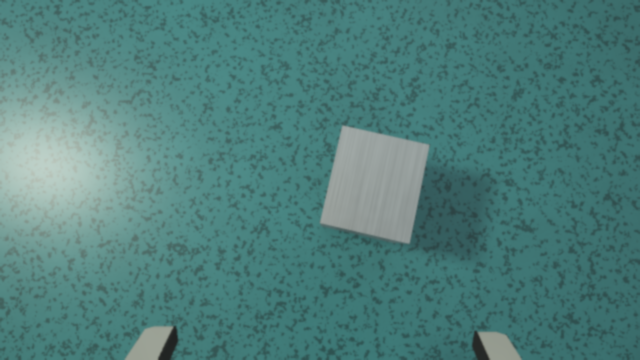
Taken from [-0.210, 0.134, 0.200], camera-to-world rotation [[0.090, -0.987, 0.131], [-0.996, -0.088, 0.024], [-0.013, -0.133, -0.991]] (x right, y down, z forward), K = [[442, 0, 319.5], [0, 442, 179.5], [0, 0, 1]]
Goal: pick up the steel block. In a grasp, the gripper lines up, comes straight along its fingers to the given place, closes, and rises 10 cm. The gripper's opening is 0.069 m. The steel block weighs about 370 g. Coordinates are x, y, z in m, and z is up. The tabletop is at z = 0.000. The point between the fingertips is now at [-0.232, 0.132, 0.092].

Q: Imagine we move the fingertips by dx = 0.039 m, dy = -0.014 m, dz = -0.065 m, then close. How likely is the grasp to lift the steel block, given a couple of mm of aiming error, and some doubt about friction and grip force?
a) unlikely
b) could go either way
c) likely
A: c
